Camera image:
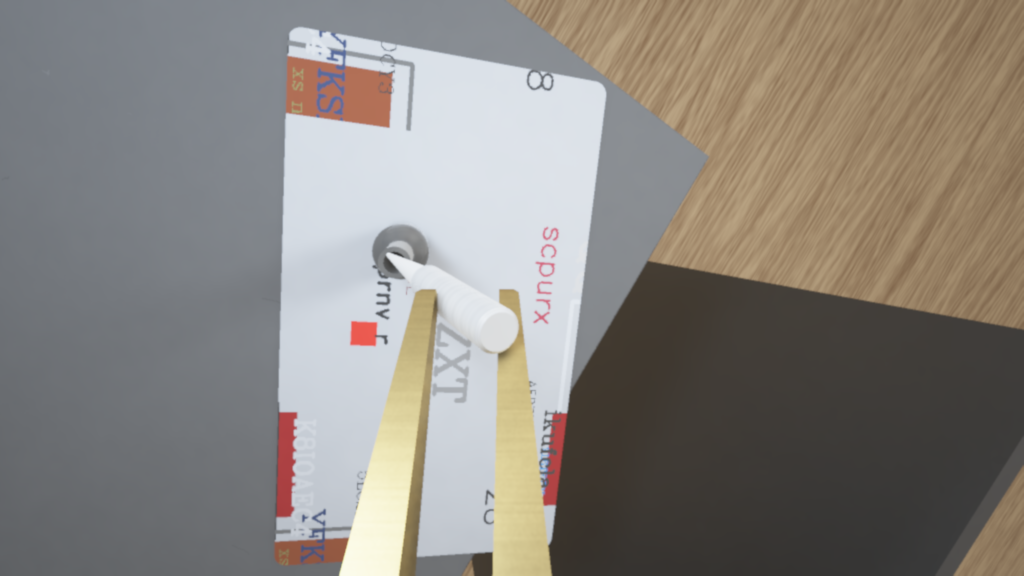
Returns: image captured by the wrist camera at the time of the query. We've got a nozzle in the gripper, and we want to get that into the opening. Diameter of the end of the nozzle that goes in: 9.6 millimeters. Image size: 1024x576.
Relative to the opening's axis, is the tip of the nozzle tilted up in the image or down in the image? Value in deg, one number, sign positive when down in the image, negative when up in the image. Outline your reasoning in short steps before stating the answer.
Tip at (388, 254)
50 mm back along its center line: (423, 279)
If it were straight, that would be at (377, 266)
The difference has a component of 14.9 px down in the image
At about 2.87 px/mm, that's 14.9 / 2.87 = 5.2 mm
Its tail end leans asin(5.2 / 50) = 6° that way, so its tip points up in the image
Answer: -6

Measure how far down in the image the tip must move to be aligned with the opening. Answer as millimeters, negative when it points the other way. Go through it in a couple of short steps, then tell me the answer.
Tip at (388, 254), opening at (394, 262)
Gap along the axis ≈ 10.4 mm
Pushed straight in, it lands at (390, 253)
Its miss has a component of 9.6 px up in the image
Scale that way ≈ 2.1 px/mm
Offset = 9.6 / 2.1 = 4.6 mm
Answer: 4.6

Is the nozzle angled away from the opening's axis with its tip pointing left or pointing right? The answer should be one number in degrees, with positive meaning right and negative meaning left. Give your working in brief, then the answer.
Tip at (388, 254)
50 mm back along its center line: (423, 279)
If it were straight, that would be at (377, 266)
The difference has a component of 45.1 px right
At about 2.97 px/mm, that's 45.1 / 2.97 = 15.2 mm
Its tail end leans asin(15.2 / 50) = 18° that way, so its tip points left
Answer: -18
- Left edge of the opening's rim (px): (383, 262)
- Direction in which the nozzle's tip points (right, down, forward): [-0.49, -0.24, 0.84]
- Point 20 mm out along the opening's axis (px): (391, 267)
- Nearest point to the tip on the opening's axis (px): (393, 264)
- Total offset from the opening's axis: 4.9 mm
